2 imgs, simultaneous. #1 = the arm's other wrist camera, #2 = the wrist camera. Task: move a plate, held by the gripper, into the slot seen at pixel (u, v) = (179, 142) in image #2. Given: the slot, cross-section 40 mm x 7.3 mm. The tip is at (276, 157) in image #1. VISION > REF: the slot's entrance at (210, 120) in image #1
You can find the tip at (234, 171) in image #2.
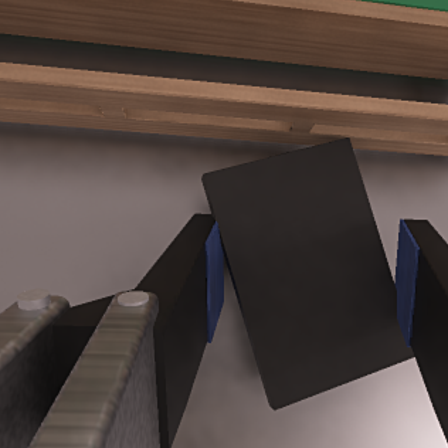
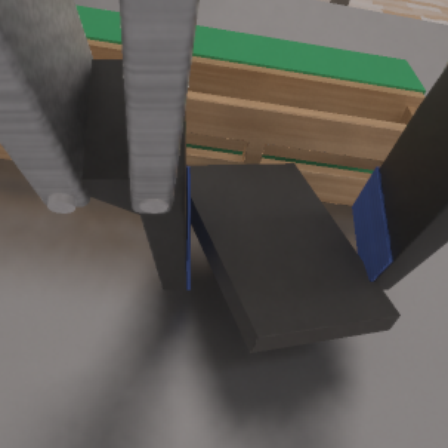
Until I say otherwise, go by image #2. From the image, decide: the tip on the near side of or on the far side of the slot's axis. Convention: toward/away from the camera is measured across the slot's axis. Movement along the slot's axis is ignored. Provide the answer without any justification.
far side

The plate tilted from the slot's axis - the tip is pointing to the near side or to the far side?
near side

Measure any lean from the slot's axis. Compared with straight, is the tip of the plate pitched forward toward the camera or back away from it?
The tip is pitched forward toward the camera.

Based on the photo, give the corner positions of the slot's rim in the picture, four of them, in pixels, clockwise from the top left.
(113, 122), (248, 141), (243, 162), (111, 143)

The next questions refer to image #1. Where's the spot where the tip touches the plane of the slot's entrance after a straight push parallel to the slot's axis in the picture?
(277, 129)

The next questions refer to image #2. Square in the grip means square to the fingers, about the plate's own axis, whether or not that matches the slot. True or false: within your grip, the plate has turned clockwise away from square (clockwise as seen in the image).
True

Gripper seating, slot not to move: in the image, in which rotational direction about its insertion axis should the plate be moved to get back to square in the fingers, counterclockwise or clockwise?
Counterclockwise

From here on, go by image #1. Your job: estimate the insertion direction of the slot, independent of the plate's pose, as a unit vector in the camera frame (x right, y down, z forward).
[0.02, -0.99, 0.13]

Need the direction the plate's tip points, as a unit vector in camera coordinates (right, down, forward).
[-0.29, -0.96, 0.03]

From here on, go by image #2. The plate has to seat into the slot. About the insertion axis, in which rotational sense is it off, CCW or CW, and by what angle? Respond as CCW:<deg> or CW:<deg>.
CW:3.4

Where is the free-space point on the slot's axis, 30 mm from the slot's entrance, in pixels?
(178, 206)

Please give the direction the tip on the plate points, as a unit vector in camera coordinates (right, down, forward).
[-0.32, -0.70, 0.64]

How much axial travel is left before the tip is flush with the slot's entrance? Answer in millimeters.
7.3 mm

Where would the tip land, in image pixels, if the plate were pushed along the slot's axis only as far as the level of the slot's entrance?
(233, 157)

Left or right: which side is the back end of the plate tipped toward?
Right

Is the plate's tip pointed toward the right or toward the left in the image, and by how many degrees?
Toward the left, 18.1°

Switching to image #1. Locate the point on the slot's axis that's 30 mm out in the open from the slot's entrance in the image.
(204, 242)

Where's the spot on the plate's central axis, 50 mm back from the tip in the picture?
(334, 348)

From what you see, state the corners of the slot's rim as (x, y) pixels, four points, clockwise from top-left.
(122, 108), (293, 122), (289, 131), (126, 118)
